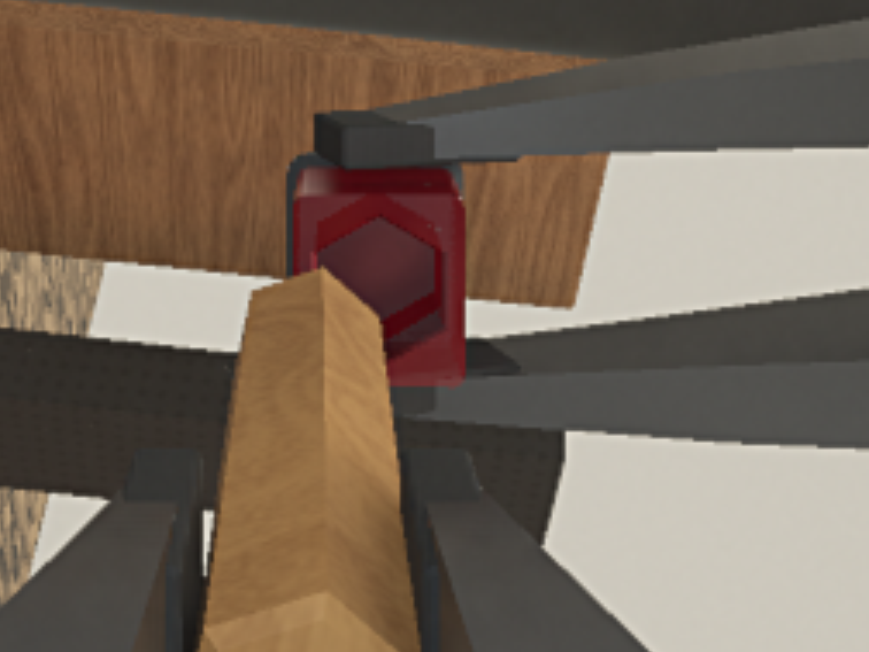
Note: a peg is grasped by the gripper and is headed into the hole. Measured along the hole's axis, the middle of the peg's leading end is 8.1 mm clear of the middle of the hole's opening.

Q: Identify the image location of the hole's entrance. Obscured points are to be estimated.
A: (379, 291)
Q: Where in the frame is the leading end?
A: (307, 336)
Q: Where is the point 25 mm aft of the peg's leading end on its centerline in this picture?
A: (306, 417)
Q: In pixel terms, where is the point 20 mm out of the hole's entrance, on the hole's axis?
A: (383, 337)
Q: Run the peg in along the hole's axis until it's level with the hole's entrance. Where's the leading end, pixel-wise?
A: (309, 317)
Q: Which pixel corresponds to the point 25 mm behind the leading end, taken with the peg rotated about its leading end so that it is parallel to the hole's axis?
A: (302, 406)
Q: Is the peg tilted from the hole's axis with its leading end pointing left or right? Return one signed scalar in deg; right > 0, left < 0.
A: -1
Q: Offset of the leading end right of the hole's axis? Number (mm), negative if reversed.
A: -8.4
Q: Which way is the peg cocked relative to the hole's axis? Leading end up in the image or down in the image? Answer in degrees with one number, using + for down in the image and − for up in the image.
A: -3
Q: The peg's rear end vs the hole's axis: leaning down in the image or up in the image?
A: Down
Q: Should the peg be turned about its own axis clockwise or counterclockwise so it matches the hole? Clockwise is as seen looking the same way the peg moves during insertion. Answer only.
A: Counterclockwise
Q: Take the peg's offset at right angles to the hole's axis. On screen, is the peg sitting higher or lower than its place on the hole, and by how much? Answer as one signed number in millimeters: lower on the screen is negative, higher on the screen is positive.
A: -3.4 mm
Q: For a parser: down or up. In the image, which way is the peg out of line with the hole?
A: down
